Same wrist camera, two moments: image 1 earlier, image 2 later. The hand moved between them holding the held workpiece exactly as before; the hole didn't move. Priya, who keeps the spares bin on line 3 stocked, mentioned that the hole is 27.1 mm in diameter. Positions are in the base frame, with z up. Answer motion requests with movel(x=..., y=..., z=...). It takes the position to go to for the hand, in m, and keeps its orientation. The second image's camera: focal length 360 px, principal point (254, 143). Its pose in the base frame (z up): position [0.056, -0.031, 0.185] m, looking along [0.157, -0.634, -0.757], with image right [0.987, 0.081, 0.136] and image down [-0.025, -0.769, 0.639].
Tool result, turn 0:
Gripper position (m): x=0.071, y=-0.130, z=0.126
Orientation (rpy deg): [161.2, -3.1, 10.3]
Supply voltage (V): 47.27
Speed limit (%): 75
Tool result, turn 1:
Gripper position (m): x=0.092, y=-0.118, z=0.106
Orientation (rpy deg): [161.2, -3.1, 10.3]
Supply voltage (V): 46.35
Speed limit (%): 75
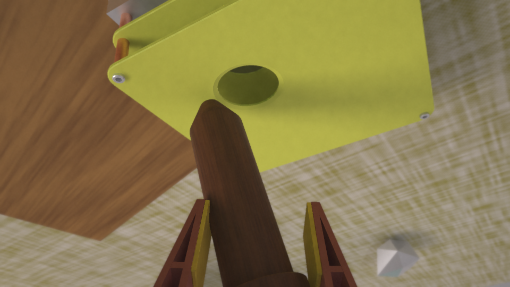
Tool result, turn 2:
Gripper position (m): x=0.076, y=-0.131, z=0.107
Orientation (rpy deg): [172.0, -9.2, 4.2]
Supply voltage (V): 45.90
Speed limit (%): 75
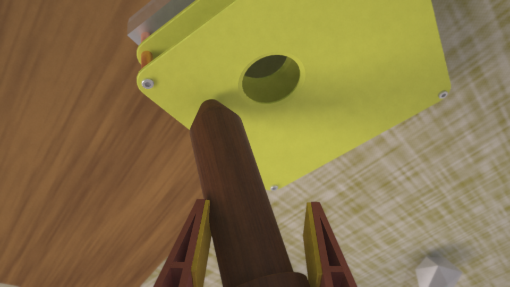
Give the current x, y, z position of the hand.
x=0.076, y=-0.131, z=0.107
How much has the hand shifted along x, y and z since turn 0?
x=0.005, y=-0.001, z=-0.019
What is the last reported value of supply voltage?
45.90 V
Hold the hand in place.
movel(x=0.076, y=-0.131, z=0.107)
